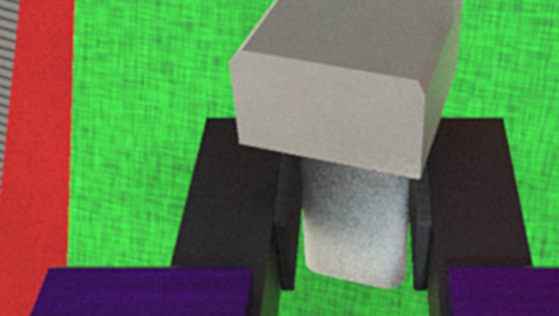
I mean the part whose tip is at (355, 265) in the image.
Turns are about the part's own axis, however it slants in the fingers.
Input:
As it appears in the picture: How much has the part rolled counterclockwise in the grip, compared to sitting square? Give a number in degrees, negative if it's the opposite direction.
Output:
-15.8
